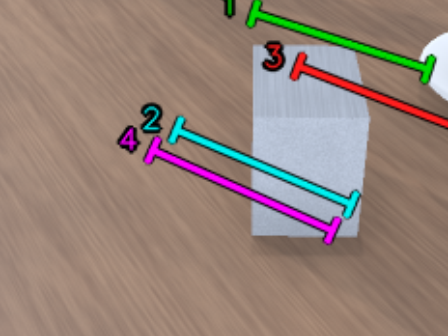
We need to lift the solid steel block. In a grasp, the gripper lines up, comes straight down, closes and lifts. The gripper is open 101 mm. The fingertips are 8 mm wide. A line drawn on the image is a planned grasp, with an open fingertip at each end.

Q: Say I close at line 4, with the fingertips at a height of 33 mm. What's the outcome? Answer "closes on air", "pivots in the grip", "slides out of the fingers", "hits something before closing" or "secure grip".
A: closes on air
